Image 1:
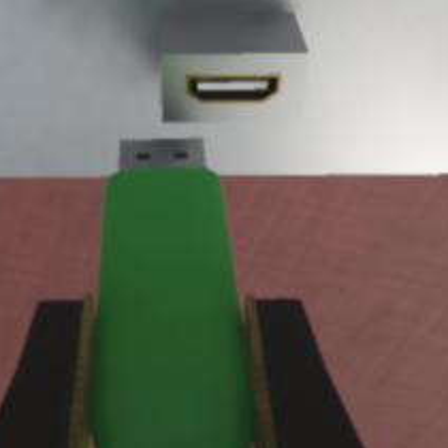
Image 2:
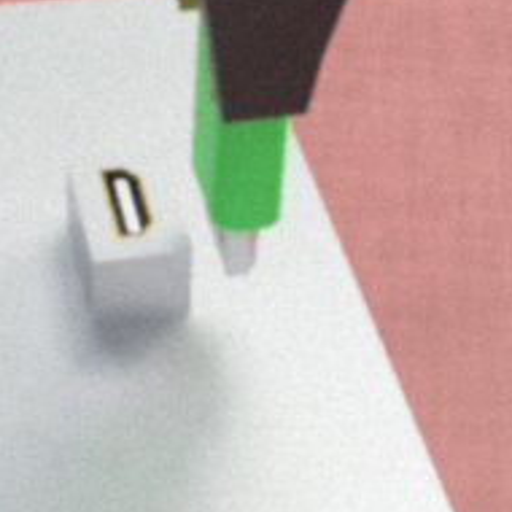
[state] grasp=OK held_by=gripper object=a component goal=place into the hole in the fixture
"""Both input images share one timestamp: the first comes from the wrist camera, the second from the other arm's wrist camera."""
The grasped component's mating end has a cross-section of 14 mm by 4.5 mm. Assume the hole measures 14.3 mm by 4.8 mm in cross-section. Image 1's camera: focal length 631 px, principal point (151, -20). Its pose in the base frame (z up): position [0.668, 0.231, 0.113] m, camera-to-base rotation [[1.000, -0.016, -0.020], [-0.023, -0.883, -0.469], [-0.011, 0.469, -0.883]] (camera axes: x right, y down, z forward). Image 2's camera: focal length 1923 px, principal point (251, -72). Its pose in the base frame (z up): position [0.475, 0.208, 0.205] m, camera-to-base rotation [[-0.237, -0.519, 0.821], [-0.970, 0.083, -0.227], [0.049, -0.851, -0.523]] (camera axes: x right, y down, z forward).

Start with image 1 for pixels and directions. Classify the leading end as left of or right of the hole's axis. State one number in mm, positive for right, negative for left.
-13

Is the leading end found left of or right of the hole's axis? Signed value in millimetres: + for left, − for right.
+13

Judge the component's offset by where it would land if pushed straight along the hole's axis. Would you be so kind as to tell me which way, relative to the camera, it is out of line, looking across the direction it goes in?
Away from the camera

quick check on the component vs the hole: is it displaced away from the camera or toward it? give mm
away from the camera, 11 mm

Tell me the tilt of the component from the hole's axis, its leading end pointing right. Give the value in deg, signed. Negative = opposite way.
-1

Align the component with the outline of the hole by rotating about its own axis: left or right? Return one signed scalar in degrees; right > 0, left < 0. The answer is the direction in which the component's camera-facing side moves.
0

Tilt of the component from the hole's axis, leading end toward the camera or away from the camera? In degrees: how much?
toward, 1°

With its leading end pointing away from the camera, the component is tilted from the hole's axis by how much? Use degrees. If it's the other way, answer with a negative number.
-1

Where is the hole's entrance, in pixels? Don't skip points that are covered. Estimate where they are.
(233, 89)

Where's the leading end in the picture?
(161, 147)

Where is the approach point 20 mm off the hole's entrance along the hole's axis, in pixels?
(248, 182)

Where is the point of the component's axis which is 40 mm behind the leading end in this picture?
(171, 396)

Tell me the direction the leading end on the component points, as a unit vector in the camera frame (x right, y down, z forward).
[-0.02, -0.48, 0.88]

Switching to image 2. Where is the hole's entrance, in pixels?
(127, 201)

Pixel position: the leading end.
(231, 244)

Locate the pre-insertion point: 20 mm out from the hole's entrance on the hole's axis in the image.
(130, 84)

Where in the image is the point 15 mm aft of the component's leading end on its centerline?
(237, 154)

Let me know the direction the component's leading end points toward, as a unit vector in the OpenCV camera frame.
[-0.06, 0.86, 0.50]

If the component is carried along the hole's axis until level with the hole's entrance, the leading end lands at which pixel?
(231, 245)

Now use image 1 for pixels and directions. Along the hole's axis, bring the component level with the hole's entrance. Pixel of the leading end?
(161, 146)
